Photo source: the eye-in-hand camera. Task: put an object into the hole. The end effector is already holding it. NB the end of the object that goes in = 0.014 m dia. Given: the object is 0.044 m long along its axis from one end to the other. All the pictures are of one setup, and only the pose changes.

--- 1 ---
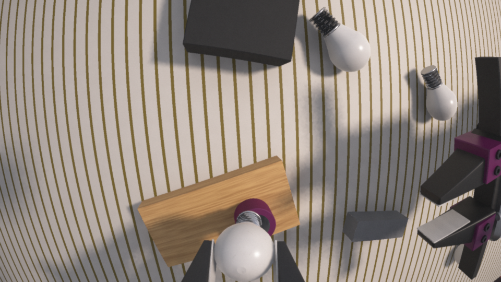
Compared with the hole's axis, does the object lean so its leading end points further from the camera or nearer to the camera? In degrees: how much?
Further, 3 deg
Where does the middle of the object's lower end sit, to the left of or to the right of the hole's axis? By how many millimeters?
Left, 2.9 mm
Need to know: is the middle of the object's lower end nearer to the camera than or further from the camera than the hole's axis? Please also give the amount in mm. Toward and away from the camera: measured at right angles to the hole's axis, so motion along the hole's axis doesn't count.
Nearer, 5.4 mm
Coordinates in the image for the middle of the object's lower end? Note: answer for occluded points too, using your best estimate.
[249, 221]
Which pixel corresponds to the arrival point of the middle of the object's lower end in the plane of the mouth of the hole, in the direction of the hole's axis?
[248, 220]

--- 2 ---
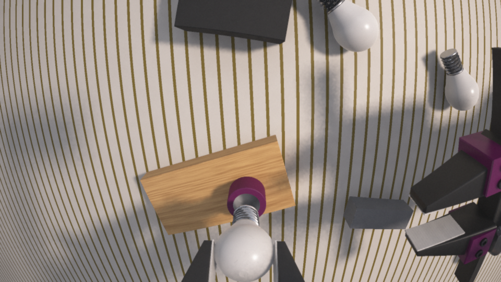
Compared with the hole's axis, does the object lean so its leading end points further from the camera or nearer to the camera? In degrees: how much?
0 deg
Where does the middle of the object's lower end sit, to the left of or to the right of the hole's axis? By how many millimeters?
0.0 mm
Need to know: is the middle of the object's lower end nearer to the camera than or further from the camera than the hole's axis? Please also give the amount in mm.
0.0 mm
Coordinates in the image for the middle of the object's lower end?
[246, 215]
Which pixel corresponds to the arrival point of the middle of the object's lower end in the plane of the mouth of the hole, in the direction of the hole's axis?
[246, 205]

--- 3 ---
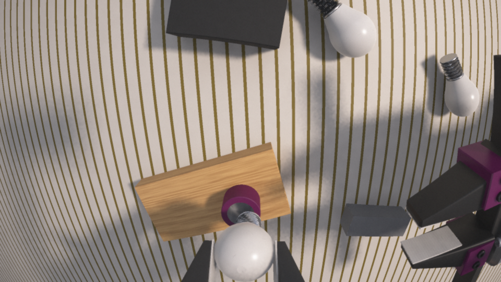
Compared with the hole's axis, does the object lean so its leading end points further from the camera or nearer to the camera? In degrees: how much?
Further, 9 deg
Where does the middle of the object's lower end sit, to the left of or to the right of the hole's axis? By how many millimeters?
Right, 4.8 mm
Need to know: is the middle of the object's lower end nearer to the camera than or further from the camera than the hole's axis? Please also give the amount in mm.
Further, 0.5 mm
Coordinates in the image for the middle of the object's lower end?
[249, 222]
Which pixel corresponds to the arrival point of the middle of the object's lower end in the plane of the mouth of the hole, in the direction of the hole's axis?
[249, 215]

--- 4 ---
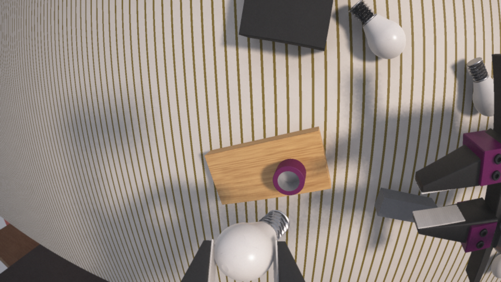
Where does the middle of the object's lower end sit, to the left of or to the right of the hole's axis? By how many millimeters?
Right, 1.6 mm
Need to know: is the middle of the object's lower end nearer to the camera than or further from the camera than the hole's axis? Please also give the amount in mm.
Nearer, 1.3 mm
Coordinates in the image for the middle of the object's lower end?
[278, 220]
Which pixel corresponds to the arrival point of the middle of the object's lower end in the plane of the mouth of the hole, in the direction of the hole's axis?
[291, 180]
